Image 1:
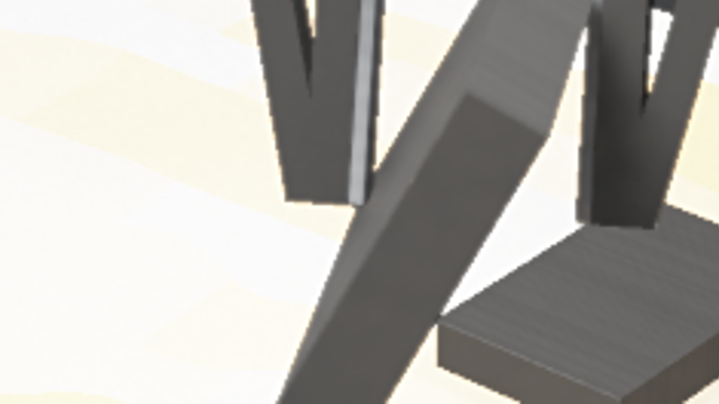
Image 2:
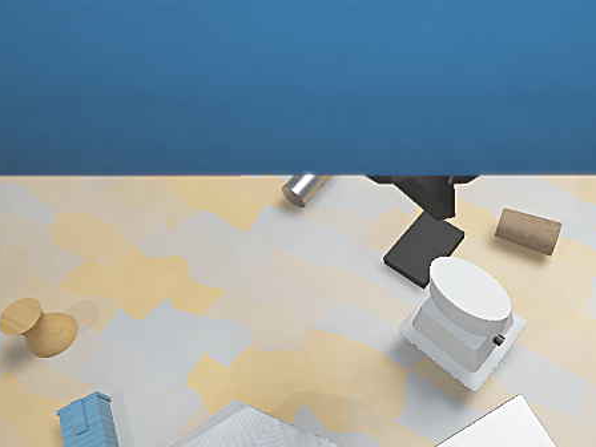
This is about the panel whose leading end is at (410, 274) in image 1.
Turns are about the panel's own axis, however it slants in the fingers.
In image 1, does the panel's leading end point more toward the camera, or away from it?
toward

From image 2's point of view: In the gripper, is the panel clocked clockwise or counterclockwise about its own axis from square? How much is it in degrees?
counterclockwise, 28°
